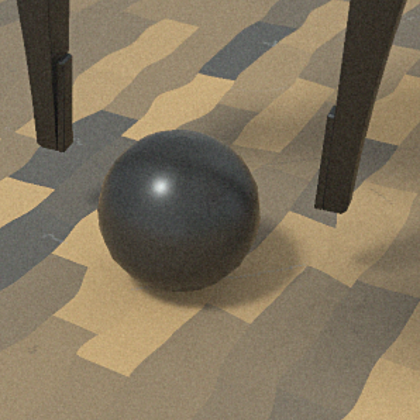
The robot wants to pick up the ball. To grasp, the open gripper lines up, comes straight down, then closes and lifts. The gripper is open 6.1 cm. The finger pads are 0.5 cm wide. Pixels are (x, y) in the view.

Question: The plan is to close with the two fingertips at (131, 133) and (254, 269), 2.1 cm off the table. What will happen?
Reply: It's held firmly, and lifts cleanly.
